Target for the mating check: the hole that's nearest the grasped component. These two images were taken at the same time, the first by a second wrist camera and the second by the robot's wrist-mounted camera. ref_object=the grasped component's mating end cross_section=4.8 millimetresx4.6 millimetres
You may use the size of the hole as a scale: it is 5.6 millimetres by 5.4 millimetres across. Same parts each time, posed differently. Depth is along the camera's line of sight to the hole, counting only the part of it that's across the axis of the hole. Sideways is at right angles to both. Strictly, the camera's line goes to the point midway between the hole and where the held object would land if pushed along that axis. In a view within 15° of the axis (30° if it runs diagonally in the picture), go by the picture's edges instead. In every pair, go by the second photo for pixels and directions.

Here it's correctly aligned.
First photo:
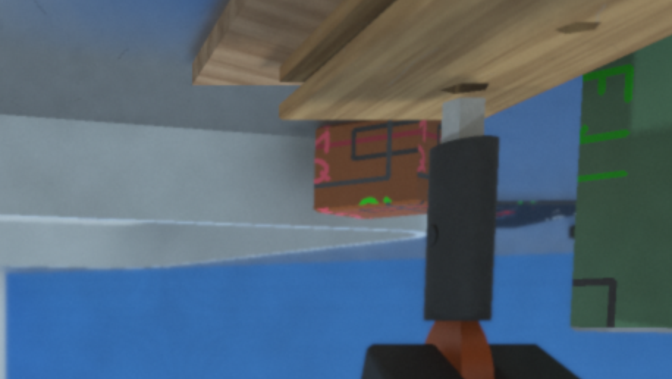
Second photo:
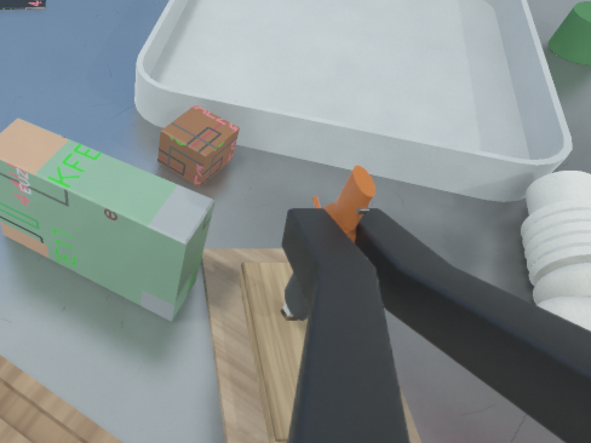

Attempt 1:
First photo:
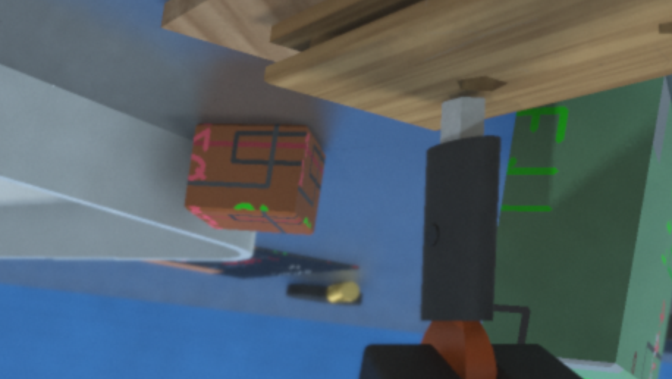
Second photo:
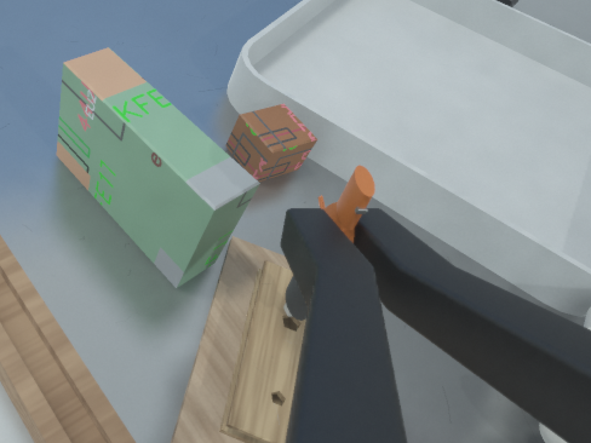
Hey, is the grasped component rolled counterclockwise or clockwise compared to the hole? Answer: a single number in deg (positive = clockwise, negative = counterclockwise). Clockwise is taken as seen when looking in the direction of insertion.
-15
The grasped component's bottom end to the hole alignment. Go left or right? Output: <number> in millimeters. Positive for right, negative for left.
2
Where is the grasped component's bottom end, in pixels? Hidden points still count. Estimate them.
[292, 310]
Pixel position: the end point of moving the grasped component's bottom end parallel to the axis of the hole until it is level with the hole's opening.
[290, 312]
